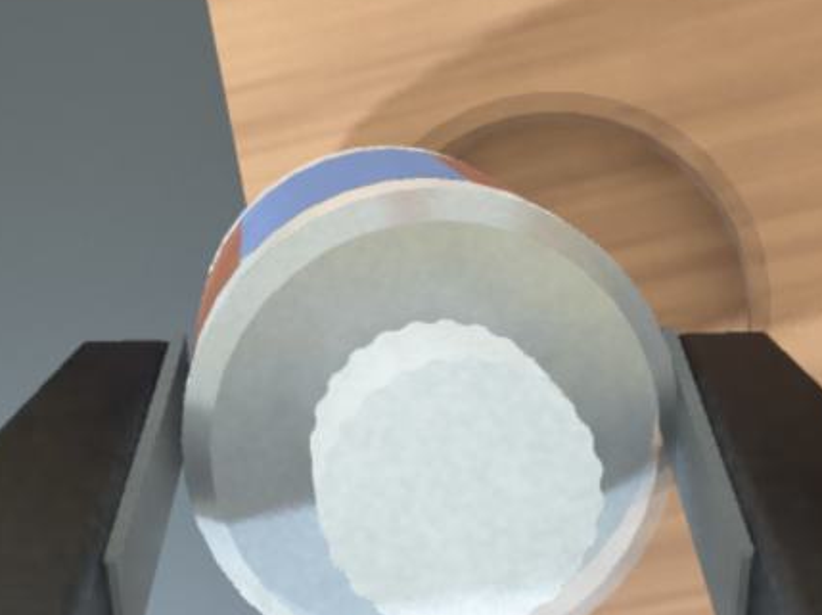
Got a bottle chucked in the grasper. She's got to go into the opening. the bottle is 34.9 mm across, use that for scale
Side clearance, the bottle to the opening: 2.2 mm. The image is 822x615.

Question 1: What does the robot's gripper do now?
Tilt the bottle's rear end 15° to the left and 16° toward the top of the picture, pivoting on its leading end. Shift the bottle 15.5 mm to the right and 2.5 mm toward the top of the picture. Then push it straight in.
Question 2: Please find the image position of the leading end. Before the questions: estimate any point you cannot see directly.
[382, 325]
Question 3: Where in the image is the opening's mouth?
[548, 303]
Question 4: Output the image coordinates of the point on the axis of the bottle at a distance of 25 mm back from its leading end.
[409, 383]
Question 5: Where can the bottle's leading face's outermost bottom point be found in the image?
[379, 479]
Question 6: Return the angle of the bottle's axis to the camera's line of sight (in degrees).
12
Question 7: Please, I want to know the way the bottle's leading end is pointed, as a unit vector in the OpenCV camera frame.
[-0.09, -0.18, 0.98]
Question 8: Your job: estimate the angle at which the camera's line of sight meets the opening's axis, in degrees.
7
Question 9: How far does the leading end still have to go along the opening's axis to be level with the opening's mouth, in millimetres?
Hard to tell when looking along the axis: roughly 4 to 20 mm. A side view would help.
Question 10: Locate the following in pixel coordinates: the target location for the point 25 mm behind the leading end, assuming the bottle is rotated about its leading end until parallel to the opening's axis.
[327, 297]
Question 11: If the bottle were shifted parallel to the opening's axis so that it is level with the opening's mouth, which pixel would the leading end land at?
[393, 330]
